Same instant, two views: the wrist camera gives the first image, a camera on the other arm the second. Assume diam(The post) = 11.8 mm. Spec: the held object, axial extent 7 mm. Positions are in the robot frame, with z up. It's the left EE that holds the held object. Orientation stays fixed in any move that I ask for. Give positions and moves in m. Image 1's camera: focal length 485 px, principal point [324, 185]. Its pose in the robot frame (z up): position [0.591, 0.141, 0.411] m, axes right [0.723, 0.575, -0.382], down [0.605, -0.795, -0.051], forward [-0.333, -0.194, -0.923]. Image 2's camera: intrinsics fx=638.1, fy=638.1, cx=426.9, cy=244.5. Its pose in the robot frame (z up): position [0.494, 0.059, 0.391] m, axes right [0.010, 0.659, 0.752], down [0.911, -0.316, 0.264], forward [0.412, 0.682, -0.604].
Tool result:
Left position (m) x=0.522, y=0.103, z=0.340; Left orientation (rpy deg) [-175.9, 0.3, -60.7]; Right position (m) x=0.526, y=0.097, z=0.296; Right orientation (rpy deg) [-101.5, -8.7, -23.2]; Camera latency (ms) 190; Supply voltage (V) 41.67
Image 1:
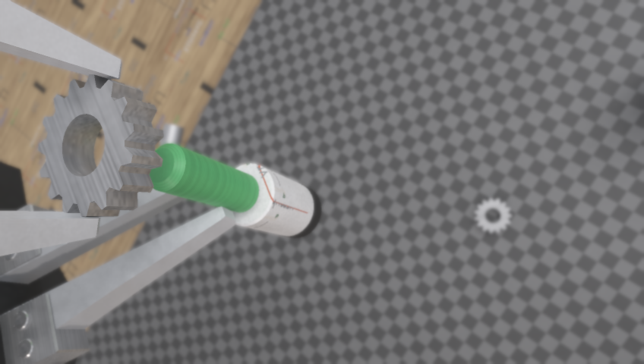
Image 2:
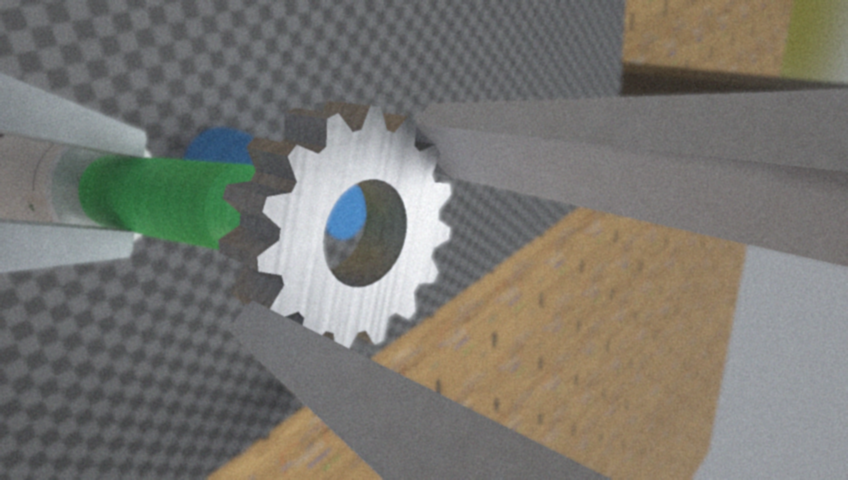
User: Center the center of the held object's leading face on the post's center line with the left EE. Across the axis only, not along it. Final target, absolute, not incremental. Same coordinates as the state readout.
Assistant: x=0.522, y=0.103, z=0.340
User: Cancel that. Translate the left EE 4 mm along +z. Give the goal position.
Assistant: x=0.522, y=0.103, z=0.344
